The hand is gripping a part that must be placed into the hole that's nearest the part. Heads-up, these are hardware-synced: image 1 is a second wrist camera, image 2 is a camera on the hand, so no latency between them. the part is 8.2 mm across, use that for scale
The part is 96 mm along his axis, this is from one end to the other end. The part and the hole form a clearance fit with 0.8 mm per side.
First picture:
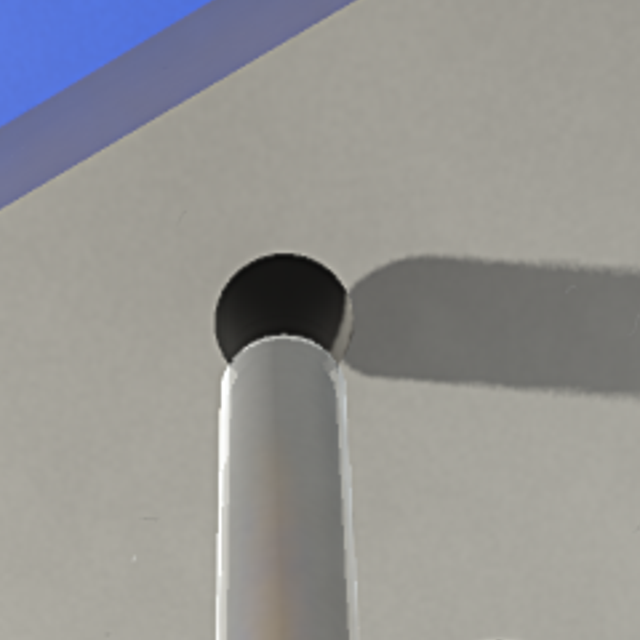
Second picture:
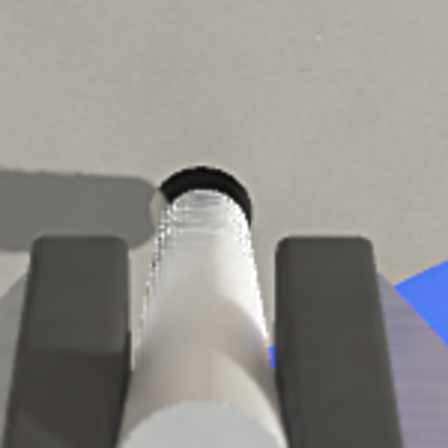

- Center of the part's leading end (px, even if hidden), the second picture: (203, 232)
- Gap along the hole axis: 7.9 mm
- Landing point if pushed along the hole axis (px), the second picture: (203, 194)
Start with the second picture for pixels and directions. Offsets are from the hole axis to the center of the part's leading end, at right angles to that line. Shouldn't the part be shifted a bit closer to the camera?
No
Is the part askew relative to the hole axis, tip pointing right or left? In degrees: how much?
0 deg
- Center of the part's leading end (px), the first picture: (283, 381)
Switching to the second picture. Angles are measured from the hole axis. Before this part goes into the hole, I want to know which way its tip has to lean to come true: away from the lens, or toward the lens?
Toward the lens
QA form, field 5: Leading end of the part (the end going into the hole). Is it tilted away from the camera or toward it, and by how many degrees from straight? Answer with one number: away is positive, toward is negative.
20°
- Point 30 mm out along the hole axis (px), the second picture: (201, 374)
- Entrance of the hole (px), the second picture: (201, 212)
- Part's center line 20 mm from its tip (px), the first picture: (286, 586)
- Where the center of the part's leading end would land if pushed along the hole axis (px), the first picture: (281, 349)
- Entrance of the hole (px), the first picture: (284, 323)
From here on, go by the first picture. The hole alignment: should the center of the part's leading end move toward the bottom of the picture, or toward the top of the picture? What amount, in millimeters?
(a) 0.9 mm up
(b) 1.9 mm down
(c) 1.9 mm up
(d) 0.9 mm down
c
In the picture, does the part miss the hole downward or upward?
It misses downward in the picture.
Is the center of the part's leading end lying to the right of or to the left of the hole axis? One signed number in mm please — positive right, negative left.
-0.2
